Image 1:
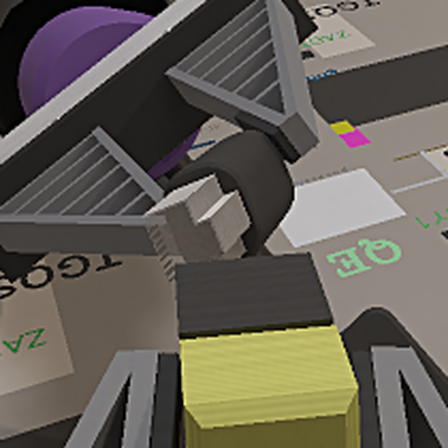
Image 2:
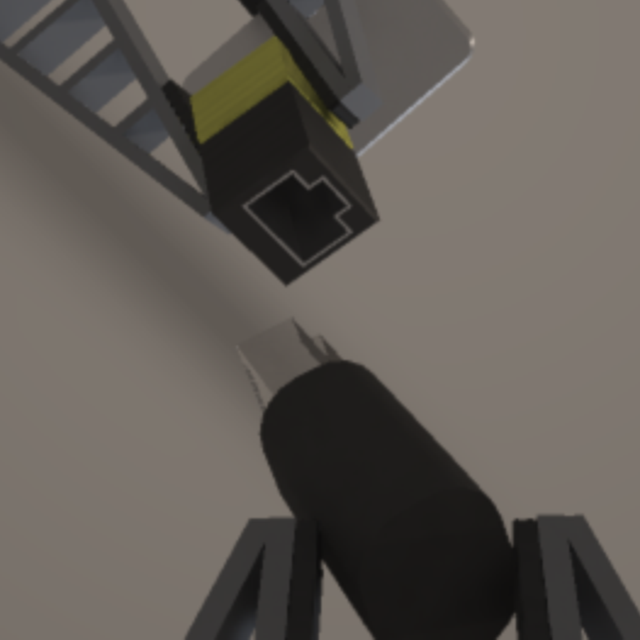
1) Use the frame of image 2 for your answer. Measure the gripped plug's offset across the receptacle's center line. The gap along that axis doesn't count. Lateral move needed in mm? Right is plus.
6.3 mm
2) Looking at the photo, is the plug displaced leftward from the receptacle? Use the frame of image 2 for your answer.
Yes
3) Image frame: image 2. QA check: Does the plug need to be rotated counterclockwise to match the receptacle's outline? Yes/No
Yes
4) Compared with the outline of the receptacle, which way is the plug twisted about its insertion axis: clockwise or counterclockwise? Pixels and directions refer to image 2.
It's twisted clockwise.
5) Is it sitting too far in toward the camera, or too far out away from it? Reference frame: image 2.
Too far out away from it
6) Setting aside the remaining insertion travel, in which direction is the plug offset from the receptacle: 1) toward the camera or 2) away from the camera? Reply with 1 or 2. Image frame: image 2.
2
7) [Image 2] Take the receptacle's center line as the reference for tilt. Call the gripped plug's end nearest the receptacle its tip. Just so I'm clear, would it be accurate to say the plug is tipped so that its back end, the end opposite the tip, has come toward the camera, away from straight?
Yes
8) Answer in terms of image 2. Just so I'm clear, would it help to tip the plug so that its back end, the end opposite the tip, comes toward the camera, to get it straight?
No
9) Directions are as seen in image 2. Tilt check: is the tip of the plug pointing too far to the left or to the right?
left
